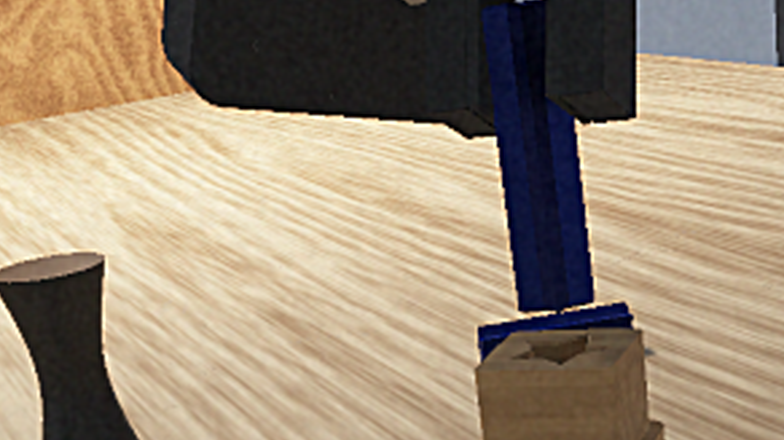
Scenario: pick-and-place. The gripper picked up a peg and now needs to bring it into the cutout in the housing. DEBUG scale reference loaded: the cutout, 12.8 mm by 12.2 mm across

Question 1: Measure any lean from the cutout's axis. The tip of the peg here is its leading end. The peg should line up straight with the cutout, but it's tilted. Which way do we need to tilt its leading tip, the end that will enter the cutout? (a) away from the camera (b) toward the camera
a
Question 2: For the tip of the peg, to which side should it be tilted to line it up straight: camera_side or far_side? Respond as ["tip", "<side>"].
["tip", "far_side"]
